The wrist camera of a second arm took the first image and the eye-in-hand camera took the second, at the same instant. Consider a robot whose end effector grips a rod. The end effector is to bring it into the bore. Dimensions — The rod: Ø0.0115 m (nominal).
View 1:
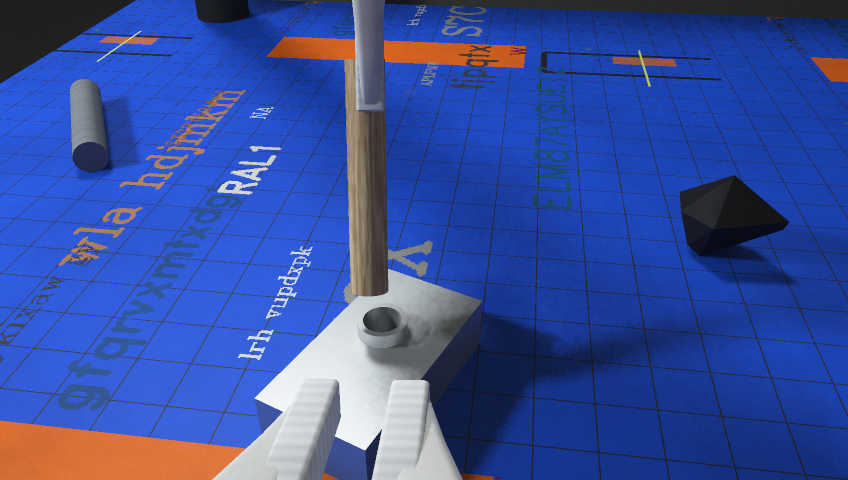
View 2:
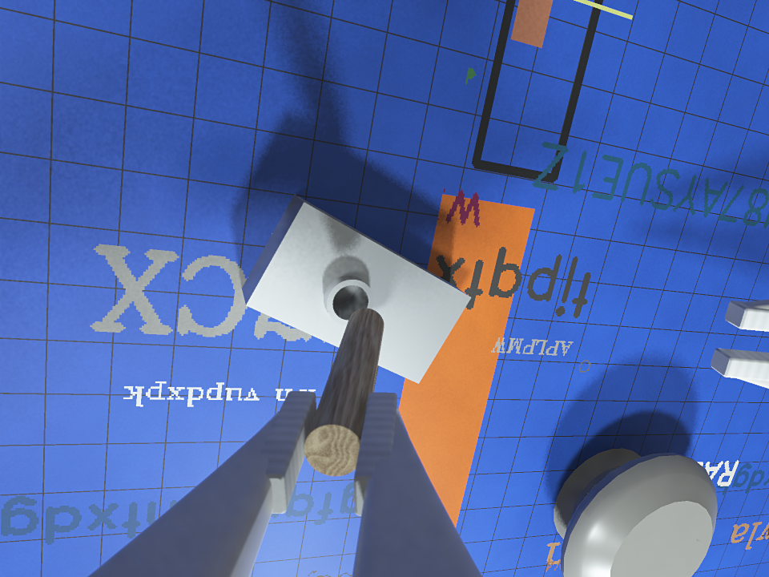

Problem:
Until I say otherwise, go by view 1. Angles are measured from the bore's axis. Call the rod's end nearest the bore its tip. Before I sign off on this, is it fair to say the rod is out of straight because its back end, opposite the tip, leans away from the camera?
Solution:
Yes
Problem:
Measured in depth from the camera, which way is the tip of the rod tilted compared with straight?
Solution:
Toward the camera
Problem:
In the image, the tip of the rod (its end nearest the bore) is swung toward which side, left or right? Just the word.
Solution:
left
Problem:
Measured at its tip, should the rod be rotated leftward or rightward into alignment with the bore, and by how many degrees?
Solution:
Rightward, 2°
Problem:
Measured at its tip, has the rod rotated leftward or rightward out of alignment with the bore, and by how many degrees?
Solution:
Leftward, 2°
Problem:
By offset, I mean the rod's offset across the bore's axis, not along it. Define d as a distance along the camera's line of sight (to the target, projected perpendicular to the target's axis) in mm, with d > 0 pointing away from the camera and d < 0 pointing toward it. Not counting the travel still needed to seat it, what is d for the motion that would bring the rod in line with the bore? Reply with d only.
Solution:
1.4
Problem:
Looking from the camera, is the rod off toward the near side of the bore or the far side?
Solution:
Near side
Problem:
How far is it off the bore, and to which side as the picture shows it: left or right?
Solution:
3.4 mm to the left
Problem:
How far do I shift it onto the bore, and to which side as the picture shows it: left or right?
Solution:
3.4 mm to the right
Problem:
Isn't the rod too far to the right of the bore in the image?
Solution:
No
